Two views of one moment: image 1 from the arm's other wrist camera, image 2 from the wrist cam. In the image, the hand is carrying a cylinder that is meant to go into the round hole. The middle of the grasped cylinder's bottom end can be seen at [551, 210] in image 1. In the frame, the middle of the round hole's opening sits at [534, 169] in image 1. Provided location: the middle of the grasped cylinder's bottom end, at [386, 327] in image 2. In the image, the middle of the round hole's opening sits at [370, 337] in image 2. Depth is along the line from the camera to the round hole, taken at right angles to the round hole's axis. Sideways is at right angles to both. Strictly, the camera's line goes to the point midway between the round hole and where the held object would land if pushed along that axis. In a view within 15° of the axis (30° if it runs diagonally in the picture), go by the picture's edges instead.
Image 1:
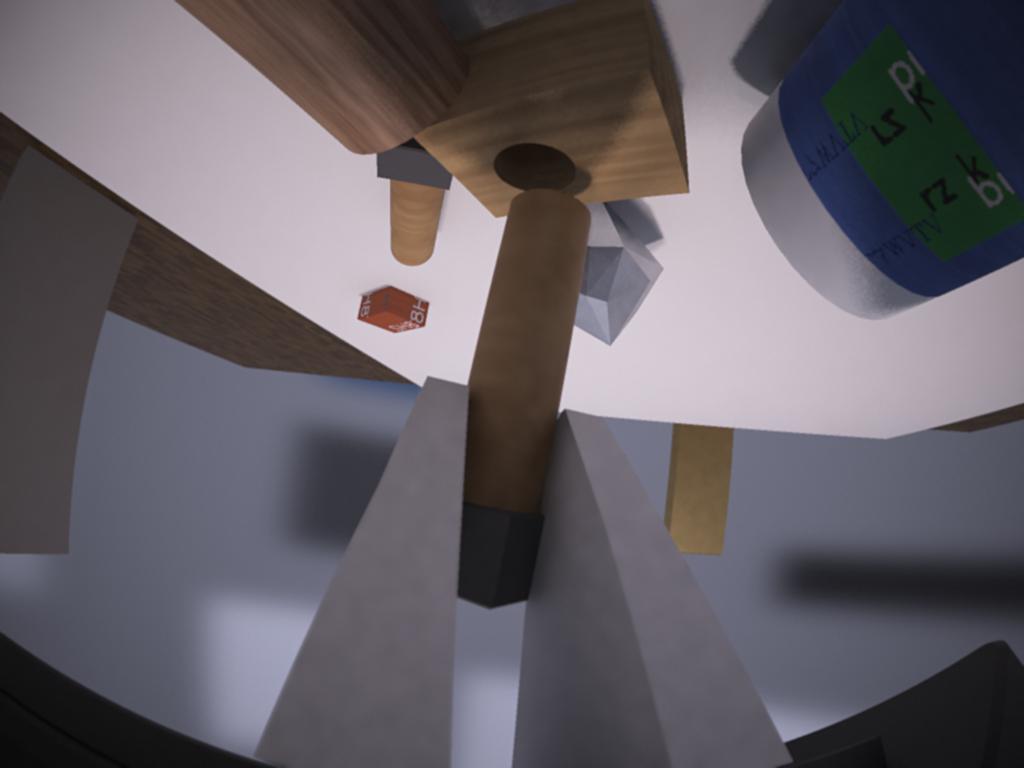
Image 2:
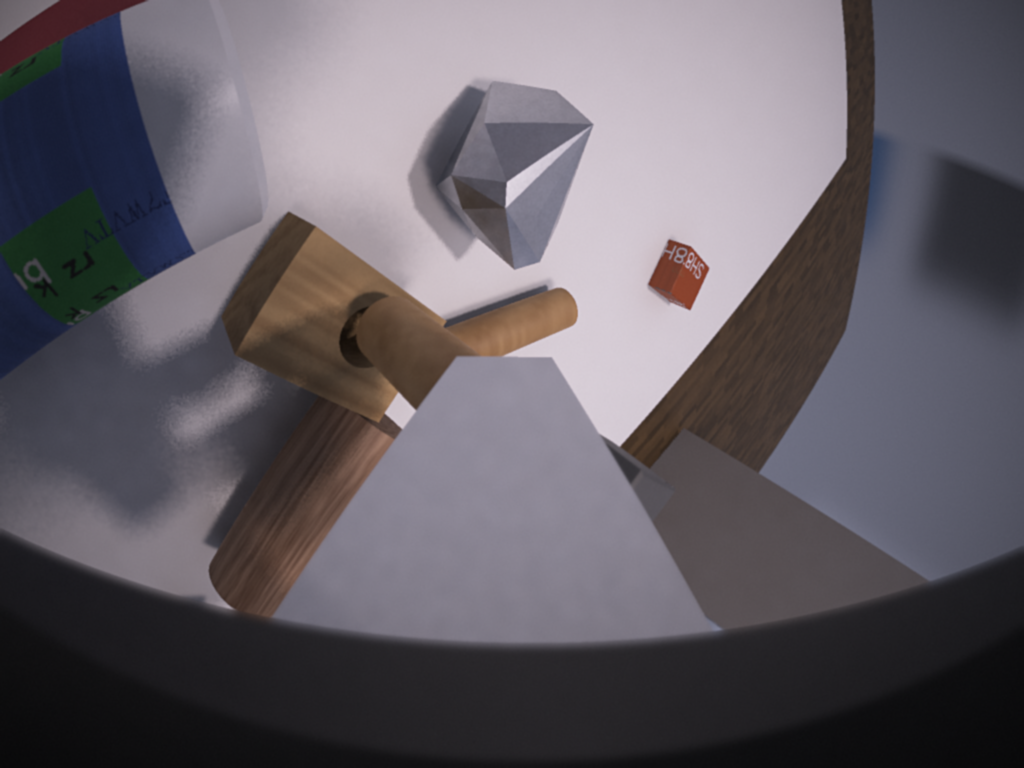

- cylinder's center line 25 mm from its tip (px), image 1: [527, 325]
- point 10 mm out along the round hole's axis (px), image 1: [529, 209]
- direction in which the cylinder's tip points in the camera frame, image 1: [0.19, -0.96, 0.21]
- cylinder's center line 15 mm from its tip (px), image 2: [417, 356]
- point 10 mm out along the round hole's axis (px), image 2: [386, 352]
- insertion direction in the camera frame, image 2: [-0.63, -0.42, 0.65]
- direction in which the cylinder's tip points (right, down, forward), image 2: [-0.63, -0.48, 0.61]
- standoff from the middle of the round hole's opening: 7.5 mm
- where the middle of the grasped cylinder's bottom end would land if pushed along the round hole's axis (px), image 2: [374, 317]
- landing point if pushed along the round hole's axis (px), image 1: [554, 181]
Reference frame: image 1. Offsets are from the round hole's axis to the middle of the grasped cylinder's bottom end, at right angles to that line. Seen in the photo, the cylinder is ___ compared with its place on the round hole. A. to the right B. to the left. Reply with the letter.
A
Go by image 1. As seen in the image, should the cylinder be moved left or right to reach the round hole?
Left
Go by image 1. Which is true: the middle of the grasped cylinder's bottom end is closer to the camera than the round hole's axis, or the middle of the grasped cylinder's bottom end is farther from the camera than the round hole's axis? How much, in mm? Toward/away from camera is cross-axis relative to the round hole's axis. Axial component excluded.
3.1 mm farther
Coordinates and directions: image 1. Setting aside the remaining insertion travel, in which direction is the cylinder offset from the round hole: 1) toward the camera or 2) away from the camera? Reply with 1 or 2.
2
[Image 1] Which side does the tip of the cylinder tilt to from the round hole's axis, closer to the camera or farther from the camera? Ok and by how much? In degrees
0.7° farther
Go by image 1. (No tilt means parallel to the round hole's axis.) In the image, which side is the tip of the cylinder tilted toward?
Right
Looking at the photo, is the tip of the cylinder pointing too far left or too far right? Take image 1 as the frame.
It's pointing too far right.
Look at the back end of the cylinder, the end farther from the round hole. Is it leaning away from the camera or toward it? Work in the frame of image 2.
Away
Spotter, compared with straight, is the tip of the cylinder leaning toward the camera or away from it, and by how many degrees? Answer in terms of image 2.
Toward the camera, 3.5°
